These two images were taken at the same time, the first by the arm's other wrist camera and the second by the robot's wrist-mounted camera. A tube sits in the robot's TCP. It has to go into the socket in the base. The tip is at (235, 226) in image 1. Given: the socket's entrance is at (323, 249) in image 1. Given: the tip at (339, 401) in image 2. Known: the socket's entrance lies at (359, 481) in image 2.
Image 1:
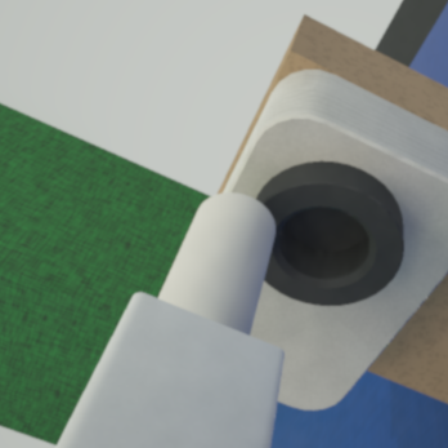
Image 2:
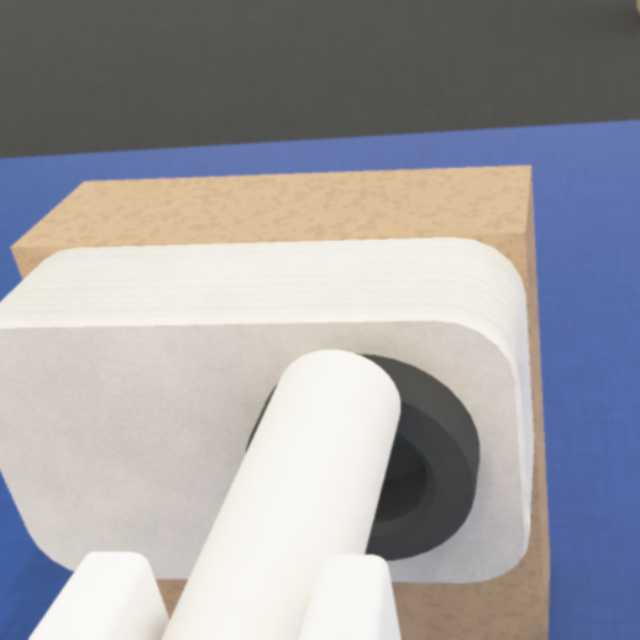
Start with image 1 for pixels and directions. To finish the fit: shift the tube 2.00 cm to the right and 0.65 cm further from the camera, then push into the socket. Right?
Yes. It's already straight, so go ahead.
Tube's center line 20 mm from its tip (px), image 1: (212, 293)
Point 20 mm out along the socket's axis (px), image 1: (314, 313)
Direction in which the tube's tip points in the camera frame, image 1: [0.08, -0.52, 0.85]
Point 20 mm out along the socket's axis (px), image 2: (330, 580)
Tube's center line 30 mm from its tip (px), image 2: (280, 568)
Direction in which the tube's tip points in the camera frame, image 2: [0.08, -0.52, 0.85]
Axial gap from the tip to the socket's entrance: 0.69 cm
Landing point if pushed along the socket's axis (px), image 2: (349, 372)
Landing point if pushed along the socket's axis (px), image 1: (242, 207)
